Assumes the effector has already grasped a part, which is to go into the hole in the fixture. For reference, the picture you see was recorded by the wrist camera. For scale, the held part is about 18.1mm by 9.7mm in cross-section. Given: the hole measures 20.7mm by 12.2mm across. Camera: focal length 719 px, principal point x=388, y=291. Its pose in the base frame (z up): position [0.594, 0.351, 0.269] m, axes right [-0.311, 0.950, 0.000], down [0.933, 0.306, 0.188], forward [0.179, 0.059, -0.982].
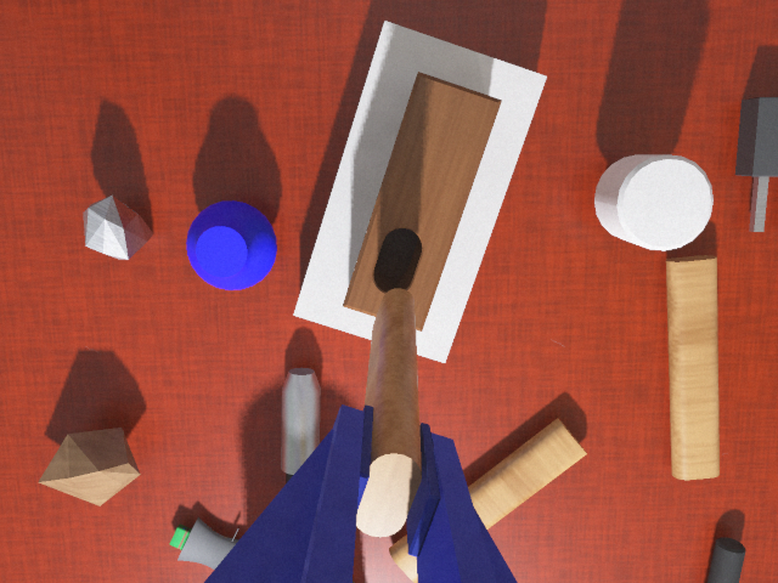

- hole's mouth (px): x=397, y=261
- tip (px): x=393, y=316
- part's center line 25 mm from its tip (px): x=392, y=353
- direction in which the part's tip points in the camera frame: [0.02, -0.34, 0.94]
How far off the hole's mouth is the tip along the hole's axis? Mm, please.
Hard to tell when looking along the axis: roughly 10 to 33 mm. A side view would help.
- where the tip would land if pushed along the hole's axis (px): x=393, y=307
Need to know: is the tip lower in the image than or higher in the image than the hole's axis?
lower
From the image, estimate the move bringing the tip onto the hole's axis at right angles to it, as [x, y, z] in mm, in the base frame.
[-14.0, -3.2, 0.0]
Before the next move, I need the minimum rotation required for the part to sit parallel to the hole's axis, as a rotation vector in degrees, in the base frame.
[2, -9, 0]
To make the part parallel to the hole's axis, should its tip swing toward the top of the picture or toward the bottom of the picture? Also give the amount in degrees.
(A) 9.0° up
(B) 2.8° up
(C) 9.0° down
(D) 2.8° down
C
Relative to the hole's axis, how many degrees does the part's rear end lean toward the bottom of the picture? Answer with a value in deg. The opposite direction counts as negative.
9.0
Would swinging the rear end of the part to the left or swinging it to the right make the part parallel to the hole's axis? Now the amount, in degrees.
1.1° right
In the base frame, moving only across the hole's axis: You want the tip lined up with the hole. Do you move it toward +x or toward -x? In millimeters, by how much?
14.0 mm -x
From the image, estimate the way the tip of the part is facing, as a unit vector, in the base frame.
[-0.15, -0.03, -0.99]
